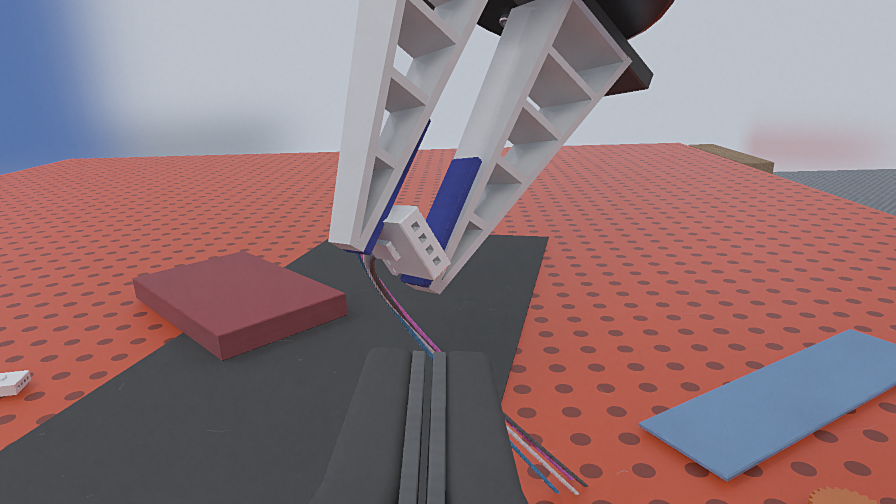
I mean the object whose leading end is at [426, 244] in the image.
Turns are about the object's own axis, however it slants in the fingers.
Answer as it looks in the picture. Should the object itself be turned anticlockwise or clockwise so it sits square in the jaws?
Anticlockwise
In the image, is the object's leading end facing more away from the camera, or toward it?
Toward
